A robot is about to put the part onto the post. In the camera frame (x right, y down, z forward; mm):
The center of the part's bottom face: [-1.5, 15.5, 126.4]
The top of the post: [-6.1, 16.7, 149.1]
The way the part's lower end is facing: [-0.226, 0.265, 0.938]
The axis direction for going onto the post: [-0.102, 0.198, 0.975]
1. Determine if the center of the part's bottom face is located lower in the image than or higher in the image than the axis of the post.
Lower
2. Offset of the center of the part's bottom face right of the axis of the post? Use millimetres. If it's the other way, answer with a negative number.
2.4
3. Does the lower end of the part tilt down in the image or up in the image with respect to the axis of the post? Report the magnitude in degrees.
Down, 4°
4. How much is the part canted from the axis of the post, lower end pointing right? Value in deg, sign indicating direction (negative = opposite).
-7
